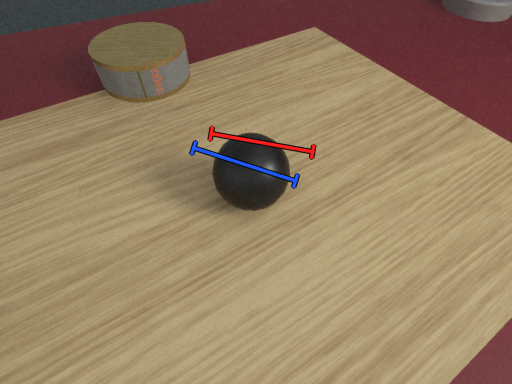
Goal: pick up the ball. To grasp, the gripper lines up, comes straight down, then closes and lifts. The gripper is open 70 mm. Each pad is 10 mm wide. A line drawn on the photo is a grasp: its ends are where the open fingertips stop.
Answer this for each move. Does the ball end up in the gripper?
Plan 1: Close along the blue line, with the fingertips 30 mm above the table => Yes.
